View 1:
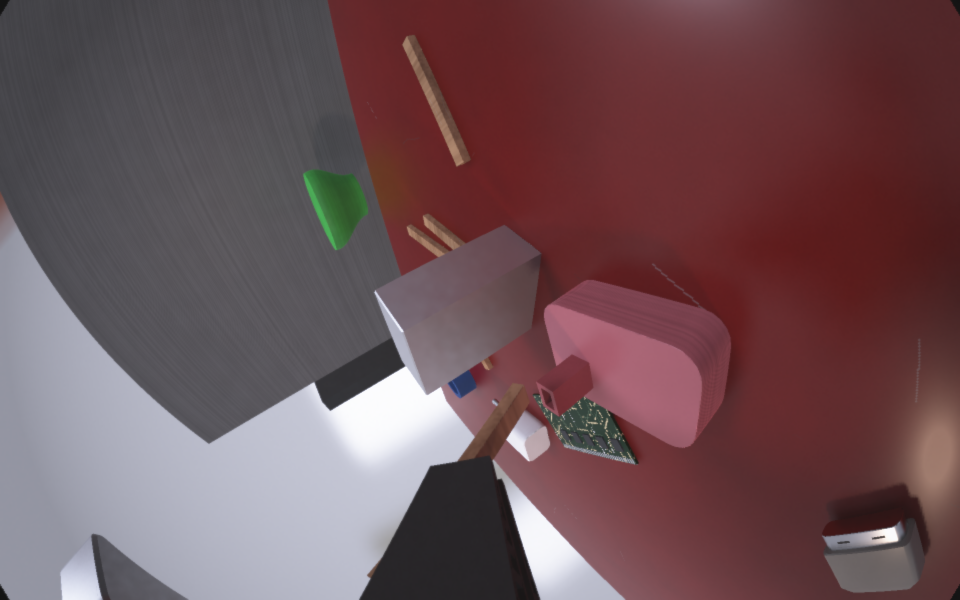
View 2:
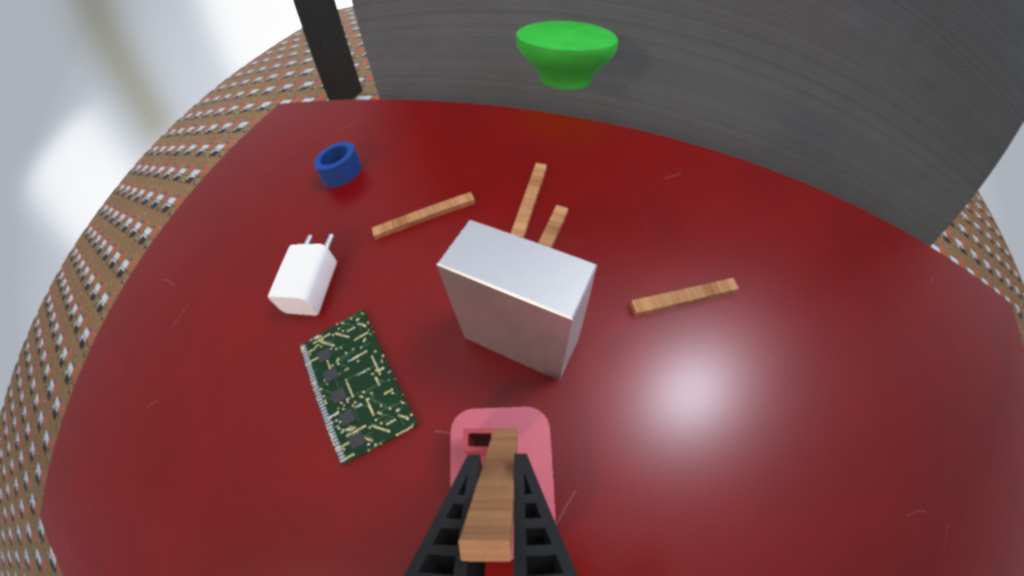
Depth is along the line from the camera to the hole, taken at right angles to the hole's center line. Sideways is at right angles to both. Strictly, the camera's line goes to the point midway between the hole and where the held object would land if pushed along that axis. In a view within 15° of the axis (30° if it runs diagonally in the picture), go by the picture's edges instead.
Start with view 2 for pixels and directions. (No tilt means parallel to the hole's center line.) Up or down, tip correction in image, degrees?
Down 25°
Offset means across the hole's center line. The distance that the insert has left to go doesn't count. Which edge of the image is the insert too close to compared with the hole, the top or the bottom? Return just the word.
top
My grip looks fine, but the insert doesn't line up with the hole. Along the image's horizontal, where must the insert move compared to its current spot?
To the left of it.
